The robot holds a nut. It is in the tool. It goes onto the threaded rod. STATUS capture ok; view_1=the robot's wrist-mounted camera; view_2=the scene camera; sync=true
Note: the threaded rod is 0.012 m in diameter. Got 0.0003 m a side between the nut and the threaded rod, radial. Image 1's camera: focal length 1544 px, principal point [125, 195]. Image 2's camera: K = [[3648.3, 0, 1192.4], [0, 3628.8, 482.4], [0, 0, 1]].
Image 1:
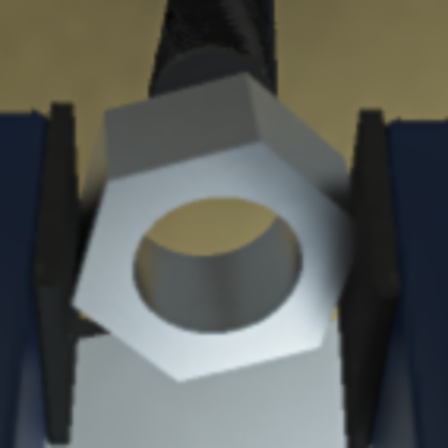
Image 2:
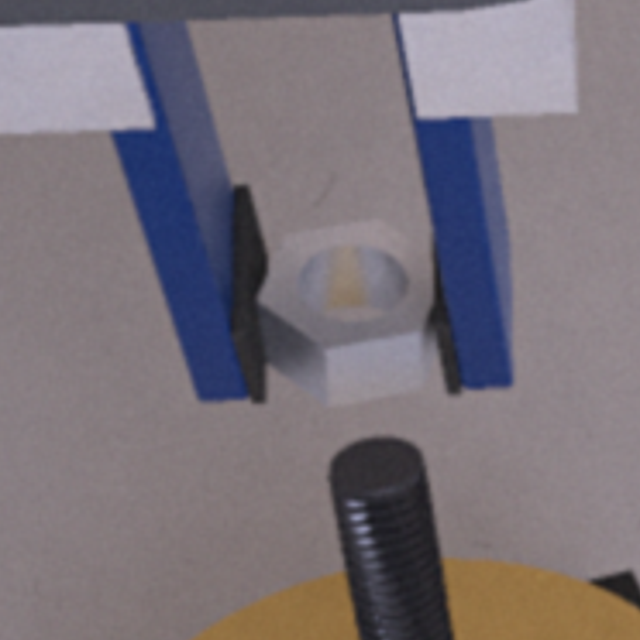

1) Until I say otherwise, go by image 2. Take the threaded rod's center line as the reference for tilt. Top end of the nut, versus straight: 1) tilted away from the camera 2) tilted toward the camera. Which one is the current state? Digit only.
2
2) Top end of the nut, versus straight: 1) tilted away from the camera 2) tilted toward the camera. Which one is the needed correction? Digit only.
1
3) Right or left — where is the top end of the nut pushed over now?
It is pushed over to the right.
